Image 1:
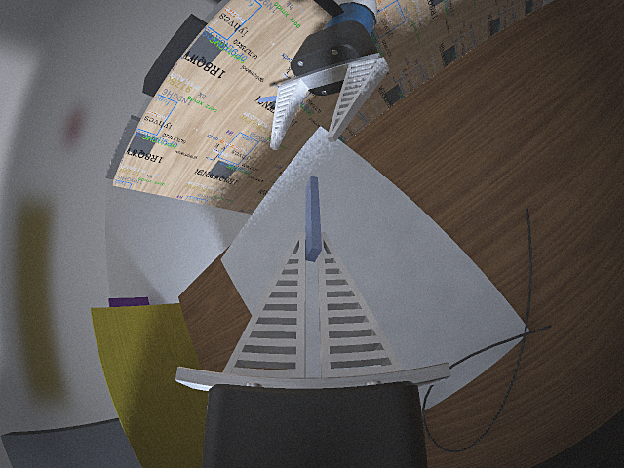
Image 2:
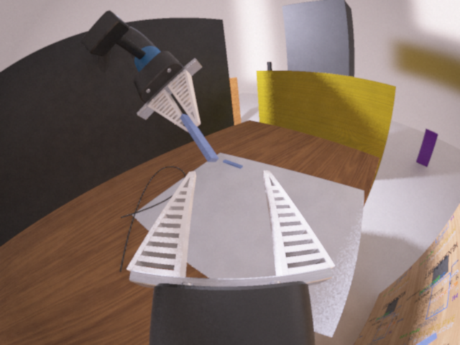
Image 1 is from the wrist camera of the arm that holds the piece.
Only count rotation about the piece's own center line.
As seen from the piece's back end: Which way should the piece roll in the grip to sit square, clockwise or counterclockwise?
Counterclockwise

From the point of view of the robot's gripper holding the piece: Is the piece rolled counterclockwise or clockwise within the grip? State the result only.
Clockwise

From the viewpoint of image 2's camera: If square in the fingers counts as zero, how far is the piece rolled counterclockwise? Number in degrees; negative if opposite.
19
